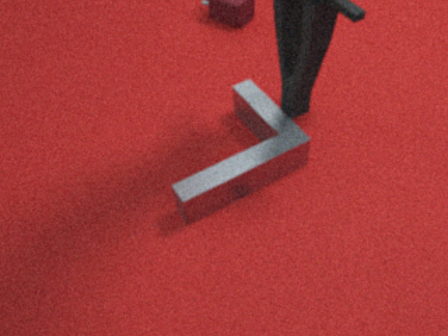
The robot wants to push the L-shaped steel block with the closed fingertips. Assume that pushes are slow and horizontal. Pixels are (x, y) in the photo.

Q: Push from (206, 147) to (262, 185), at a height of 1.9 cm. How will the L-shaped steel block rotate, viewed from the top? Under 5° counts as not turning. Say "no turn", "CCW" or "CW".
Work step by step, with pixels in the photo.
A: In the photo, it goes mostly right.
The center of mass is at (252, 151).
The push's line passes below the center of mass.
Pushing right, below the center of mass, turns it counterclockwise.
Answer: CCW
